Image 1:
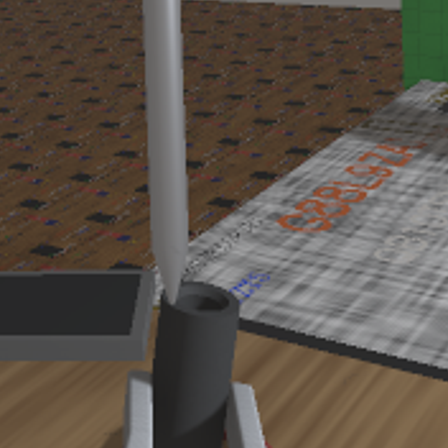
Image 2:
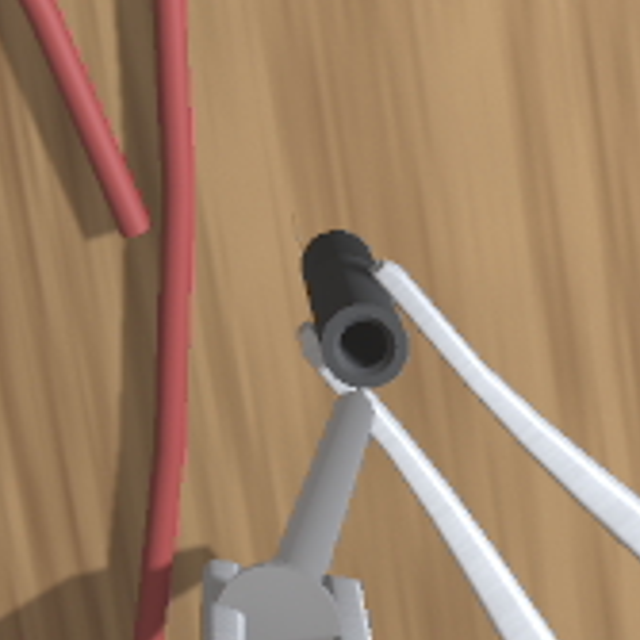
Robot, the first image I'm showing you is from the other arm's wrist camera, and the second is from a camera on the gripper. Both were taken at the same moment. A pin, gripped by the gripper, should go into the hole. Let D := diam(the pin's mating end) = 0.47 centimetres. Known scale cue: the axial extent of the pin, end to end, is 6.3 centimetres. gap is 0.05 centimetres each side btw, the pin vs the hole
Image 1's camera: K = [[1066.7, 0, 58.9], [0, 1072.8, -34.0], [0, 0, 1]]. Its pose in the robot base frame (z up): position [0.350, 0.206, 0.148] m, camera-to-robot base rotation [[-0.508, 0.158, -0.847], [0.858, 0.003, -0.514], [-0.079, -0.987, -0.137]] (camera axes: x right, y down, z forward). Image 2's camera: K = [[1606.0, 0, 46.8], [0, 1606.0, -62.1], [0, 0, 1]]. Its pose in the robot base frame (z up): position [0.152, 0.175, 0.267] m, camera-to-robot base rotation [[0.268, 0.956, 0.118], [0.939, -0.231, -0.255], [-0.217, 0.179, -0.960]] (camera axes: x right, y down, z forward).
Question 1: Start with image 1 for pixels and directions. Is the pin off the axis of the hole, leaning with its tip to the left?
No
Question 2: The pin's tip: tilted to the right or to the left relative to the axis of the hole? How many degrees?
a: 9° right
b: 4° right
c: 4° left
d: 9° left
a
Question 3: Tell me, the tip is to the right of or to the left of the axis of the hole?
Left
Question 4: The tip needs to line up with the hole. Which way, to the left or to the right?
Right
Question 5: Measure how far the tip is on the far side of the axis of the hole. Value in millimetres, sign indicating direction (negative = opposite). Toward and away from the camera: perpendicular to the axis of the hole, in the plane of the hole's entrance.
-4.1
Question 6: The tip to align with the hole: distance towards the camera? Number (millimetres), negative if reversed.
-4.1
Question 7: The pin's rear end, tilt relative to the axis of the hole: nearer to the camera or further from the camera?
Further
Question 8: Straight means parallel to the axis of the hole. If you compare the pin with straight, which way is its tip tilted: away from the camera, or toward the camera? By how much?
Toward the camera, 8 degrees
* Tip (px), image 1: (172, 303)
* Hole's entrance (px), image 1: (200, 298)
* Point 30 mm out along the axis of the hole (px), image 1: (228, 71)
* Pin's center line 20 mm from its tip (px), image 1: (166, 143)
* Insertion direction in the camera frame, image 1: [-0.10, 0.99, 0.14]
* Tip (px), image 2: (360, 392)
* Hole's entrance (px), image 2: (364, 346)
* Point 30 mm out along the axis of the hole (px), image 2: (395, 439)
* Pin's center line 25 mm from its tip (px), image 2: (334, 466)
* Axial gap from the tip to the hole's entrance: 0.6 mm
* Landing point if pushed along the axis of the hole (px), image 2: (360, 390)
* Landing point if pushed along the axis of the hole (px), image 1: (171, 307)
